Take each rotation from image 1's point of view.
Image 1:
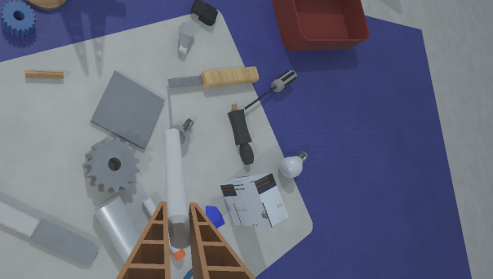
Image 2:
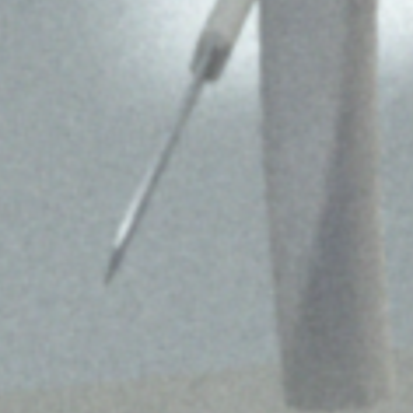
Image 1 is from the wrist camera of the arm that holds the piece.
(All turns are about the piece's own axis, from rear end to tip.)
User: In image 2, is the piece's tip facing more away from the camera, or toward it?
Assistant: toward
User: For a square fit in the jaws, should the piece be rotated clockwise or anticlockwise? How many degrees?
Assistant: clockwise, 9°
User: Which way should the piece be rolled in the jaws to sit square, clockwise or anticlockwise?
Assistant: clockwise
